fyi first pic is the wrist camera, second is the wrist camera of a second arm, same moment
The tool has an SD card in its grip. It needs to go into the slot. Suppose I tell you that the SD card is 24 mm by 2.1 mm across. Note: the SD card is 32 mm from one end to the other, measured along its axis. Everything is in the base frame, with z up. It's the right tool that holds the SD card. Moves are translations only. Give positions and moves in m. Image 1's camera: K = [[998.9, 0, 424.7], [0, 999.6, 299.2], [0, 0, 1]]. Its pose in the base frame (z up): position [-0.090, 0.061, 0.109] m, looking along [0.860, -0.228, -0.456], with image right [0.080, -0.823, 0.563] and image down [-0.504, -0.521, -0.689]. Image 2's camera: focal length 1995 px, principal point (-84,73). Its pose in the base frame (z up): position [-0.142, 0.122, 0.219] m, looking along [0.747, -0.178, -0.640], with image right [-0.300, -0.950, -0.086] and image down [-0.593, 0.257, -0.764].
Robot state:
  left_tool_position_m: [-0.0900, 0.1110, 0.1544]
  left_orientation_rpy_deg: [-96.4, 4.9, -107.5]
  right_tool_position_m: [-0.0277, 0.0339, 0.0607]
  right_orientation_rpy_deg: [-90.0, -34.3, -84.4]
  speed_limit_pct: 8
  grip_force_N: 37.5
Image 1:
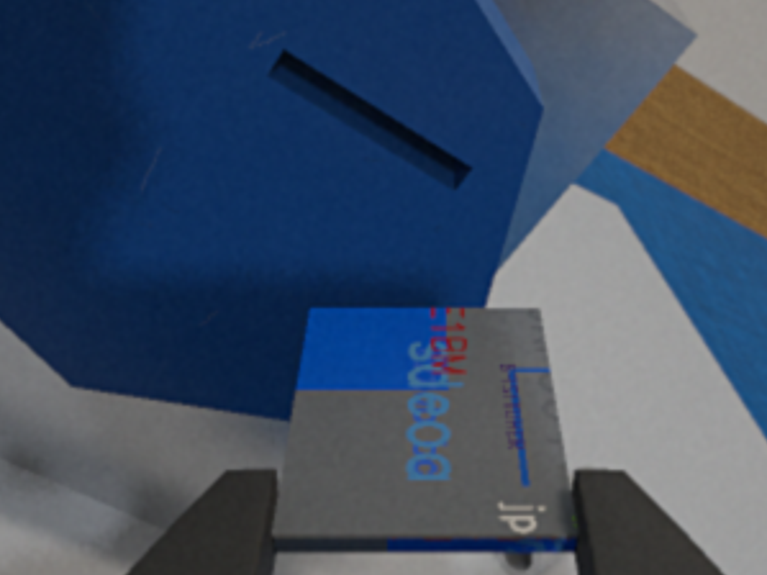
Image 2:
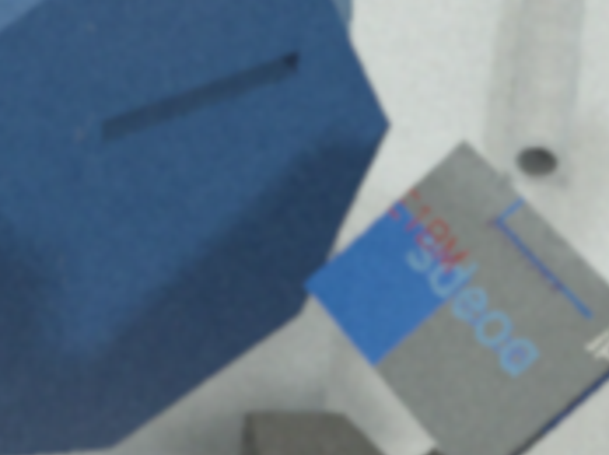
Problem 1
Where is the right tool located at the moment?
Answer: [-0.0277, 0.0339, 0.0607]
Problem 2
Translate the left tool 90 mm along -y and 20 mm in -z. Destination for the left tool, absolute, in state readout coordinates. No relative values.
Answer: [-0.0900, 0.0210, 0.1344]
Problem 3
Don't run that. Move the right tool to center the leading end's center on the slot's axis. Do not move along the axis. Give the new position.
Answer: [-0.0289, 0.0461, 0.0680]
